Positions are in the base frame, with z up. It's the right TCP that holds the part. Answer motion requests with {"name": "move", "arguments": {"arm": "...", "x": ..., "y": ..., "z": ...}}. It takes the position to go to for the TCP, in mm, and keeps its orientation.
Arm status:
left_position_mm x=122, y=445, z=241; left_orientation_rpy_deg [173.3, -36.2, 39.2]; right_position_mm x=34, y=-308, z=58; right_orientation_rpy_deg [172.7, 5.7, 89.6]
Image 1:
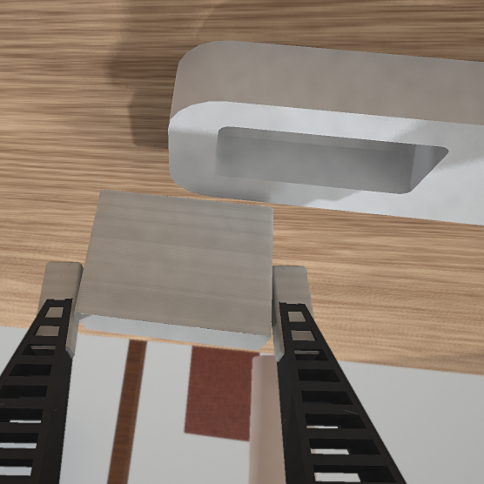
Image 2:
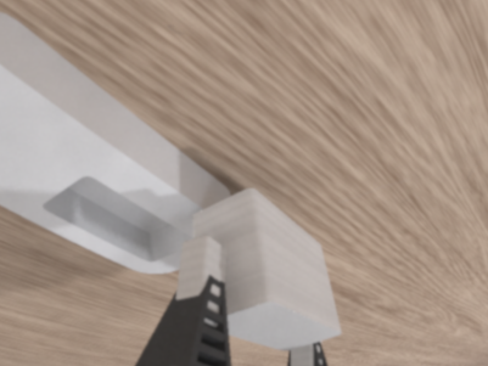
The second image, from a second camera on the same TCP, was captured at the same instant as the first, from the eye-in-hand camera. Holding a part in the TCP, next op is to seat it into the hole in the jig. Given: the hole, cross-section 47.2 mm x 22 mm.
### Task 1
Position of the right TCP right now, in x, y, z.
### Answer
x=34, y=-308, z=58
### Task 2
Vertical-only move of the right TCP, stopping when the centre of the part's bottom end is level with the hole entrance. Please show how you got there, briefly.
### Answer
Now at x=34, y=-308, z=58
Move by x=0, y=0, z=-3
x: 34 + 0 = 34
y: -308 + 0 = -308
z: 58 - 3 = 55
Answer: {"name": "move", "arguments": {"arm": "right", "x": 34, "y": -308, "z": 55}}
